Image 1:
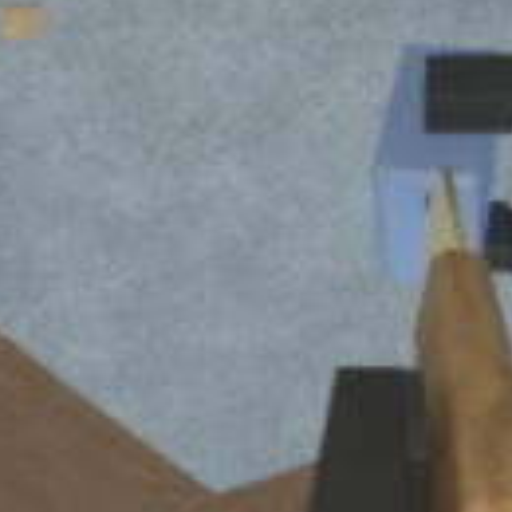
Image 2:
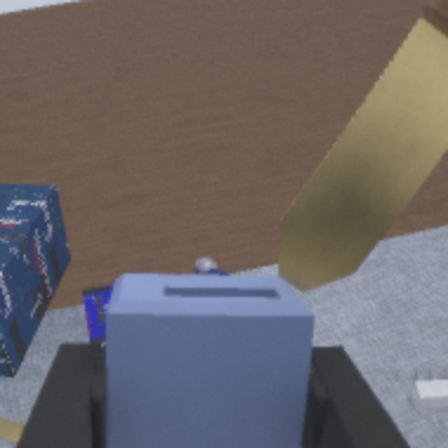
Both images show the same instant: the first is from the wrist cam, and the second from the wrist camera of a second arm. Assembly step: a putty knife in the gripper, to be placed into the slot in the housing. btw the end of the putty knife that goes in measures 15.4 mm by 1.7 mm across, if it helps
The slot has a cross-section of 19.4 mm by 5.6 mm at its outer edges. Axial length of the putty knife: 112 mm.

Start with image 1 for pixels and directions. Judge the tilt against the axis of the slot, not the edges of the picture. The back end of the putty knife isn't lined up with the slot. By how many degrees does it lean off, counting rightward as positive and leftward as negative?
+6.6°
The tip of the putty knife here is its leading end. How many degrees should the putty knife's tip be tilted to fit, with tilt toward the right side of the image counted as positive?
6.6°
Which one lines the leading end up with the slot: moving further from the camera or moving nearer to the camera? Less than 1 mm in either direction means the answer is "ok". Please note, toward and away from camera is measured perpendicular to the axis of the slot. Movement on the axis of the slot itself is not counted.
Further
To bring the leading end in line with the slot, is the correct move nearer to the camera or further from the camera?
Further
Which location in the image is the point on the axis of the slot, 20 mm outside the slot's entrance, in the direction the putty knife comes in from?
(424, 311)
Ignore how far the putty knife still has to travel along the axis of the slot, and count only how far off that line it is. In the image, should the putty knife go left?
No
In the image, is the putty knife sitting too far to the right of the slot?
No
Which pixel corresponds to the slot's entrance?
(441, 230)
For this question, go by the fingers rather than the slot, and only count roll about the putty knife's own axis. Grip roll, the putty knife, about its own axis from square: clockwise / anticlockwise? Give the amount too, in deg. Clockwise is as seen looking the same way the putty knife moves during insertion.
Clockwise, 11.8°
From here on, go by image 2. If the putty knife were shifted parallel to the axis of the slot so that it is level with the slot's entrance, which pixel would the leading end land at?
(289, 291)
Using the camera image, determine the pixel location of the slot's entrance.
(221, 292)
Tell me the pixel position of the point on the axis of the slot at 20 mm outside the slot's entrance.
(226, 173)
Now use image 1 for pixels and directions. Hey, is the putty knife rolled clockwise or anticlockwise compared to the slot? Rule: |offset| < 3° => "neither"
Clockwise
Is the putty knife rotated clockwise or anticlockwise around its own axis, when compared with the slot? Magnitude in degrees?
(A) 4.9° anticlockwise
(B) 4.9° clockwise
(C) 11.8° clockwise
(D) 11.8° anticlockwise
C
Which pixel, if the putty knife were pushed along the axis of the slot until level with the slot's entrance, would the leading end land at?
(435, 188)
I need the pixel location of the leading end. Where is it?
(434, 194)
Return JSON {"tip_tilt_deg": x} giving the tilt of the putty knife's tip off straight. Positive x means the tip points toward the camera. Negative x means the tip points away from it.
{"tip_tilt_deg": -31.8}
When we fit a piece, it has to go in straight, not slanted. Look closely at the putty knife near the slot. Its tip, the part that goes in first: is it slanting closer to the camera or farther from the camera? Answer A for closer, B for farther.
B
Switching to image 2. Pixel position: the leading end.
(289, 283)
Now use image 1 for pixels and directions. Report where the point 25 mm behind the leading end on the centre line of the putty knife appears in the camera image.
(442, 240)
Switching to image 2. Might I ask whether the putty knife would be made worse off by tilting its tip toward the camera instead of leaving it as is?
No
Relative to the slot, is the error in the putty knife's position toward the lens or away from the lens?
Away from the lens
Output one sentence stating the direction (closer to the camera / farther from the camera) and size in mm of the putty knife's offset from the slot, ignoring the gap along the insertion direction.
The putty knife is 2.8 mm farther from the camera.
